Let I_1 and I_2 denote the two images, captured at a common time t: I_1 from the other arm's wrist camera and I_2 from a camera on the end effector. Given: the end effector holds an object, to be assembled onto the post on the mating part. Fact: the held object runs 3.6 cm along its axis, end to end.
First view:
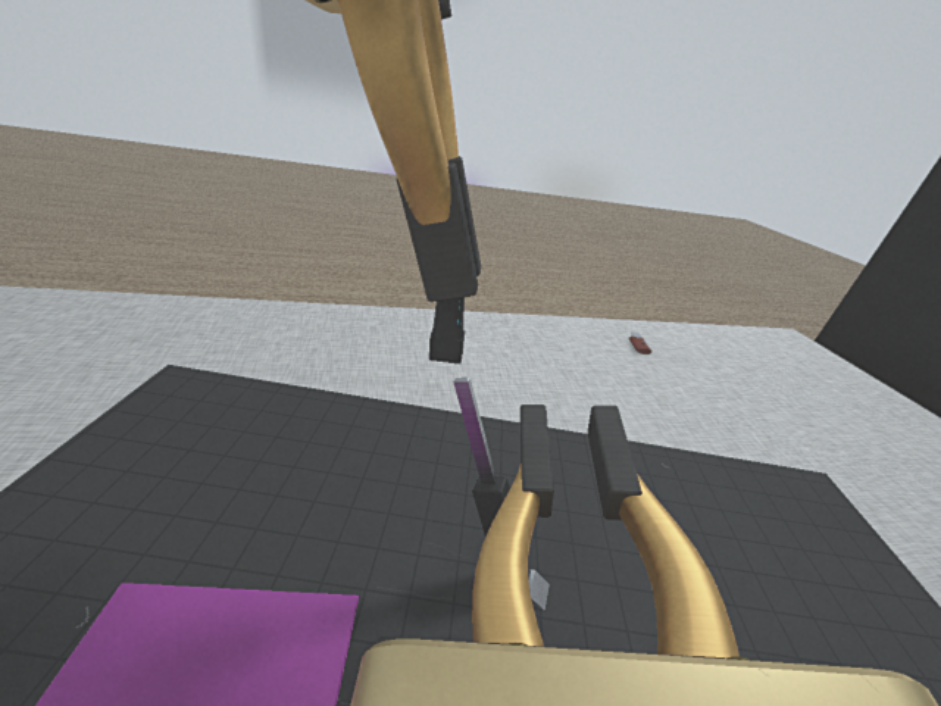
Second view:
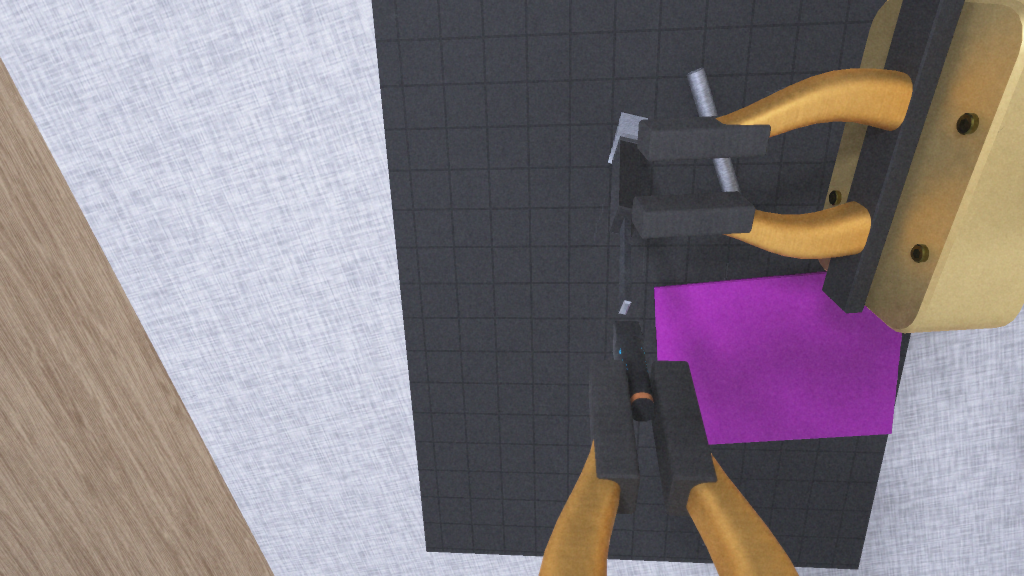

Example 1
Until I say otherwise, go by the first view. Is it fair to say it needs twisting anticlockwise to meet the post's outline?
No

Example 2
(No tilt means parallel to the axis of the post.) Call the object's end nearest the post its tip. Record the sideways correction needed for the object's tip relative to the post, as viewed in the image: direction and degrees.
Right, 17°

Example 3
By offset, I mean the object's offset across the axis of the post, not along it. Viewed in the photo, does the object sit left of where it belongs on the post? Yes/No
Yes

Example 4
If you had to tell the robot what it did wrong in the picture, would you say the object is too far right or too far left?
I'd say it's too far left.

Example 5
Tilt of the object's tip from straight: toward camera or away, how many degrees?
Away, 10°

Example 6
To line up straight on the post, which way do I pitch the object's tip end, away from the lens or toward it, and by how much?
Toward the lens, 10°
